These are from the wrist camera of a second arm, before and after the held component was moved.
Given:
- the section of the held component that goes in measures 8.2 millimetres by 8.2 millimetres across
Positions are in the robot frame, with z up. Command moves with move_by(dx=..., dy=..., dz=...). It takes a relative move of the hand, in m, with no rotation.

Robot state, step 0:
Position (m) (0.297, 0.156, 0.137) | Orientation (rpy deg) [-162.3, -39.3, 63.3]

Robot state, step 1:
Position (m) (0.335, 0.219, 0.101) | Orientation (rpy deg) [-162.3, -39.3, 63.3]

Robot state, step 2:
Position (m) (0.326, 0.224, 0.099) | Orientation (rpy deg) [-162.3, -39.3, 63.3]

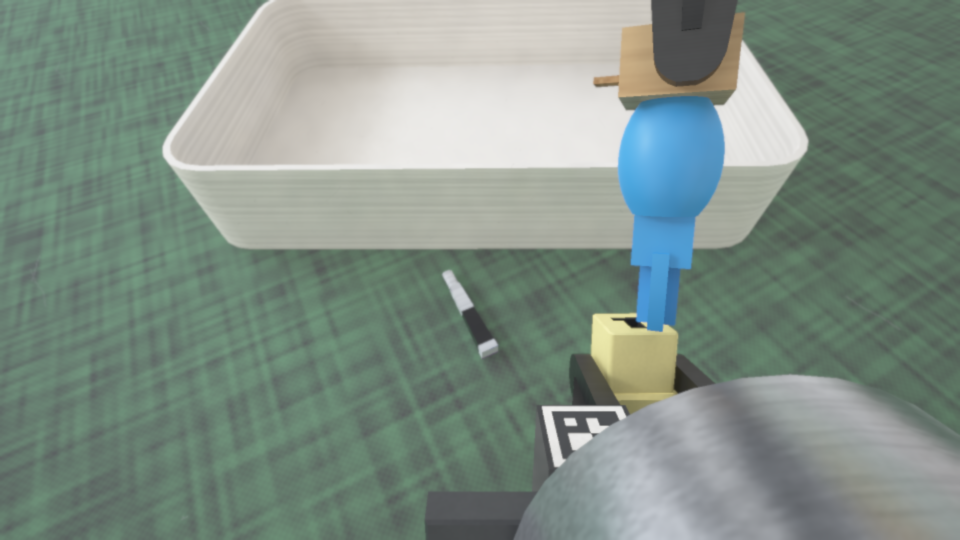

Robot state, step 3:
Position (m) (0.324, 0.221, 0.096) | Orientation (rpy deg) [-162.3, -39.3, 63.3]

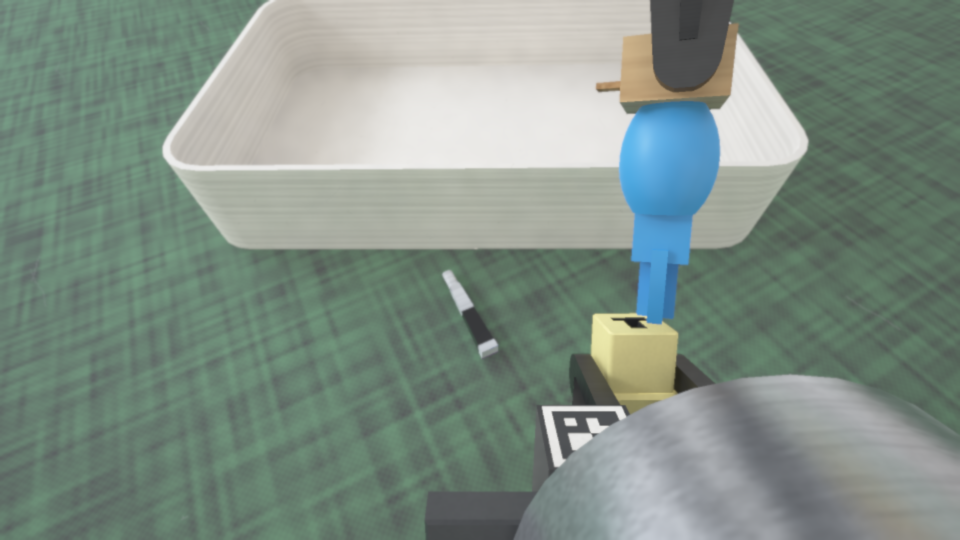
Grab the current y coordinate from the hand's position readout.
0.221
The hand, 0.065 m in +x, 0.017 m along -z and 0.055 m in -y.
move_by(dx=0.065, dy=-0.055, dz=-0.017)
